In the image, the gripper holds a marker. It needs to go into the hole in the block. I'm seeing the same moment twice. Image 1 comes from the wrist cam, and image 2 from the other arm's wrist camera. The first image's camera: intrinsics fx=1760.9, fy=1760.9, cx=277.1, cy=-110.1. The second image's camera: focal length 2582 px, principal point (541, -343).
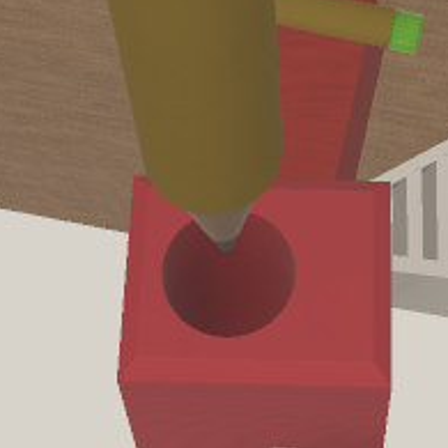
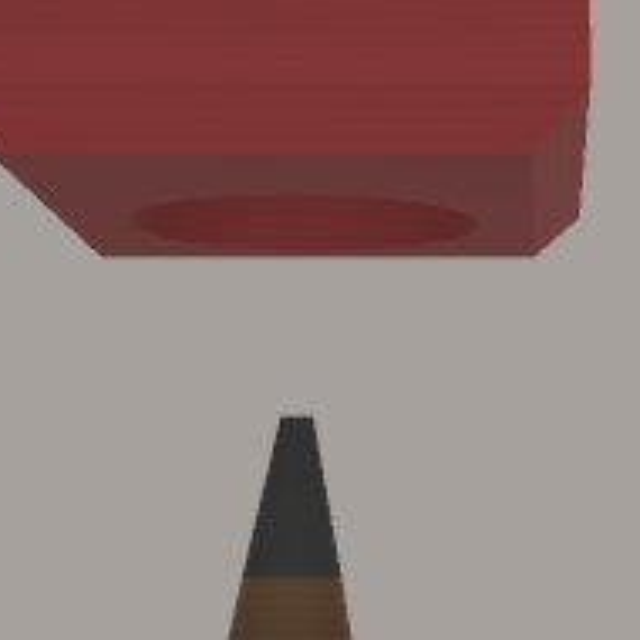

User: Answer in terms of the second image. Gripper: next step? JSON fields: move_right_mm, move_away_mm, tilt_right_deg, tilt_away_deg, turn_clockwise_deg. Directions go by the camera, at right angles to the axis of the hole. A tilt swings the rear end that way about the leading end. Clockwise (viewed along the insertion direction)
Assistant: {"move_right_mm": 0.0, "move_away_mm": 0.0, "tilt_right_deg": 0, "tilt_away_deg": -1, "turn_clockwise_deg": 0}
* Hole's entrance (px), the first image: (228, 271)
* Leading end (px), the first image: (226, 245)
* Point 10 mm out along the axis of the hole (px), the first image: (225, 238)
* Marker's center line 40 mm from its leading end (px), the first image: (202, 77)
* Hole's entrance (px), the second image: (303, 224)
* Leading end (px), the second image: (296, 416)
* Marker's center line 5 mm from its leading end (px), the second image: (292, 545)
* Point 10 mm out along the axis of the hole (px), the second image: (295, 472)
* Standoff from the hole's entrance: 7.8 mm
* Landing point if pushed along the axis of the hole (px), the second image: (303, 224)
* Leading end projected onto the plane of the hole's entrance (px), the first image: (228, 271)

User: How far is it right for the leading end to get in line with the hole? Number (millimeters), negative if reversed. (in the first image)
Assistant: 0.0
